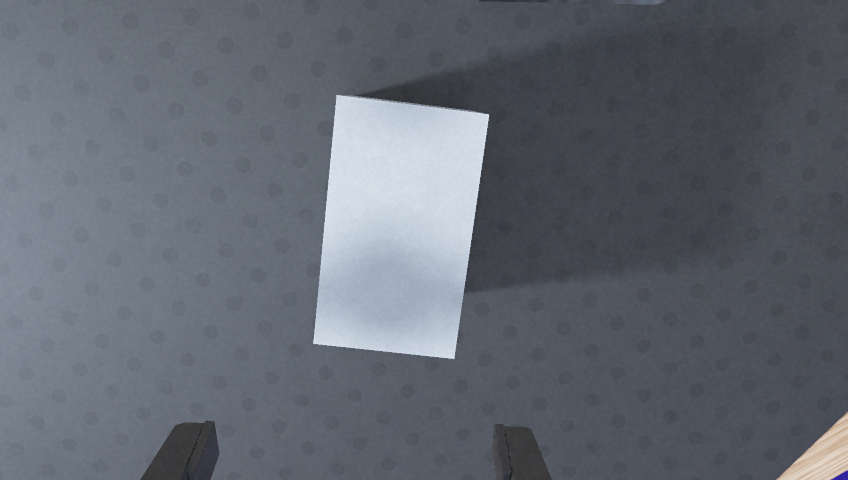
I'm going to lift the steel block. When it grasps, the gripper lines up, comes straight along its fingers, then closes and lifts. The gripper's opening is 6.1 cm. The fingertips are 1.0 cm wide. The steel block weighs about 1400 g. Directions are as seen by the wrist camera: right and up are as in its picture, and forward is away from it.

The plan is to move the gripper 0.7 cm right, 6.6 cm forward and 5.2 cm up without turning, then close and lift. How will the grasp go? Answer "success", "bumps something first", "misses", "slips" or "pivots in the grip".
success

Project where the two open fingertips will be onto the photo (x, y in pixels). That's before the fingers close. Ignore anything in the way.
[302, 213] and [491, 216]

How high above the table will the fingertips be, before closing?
3.3 cm
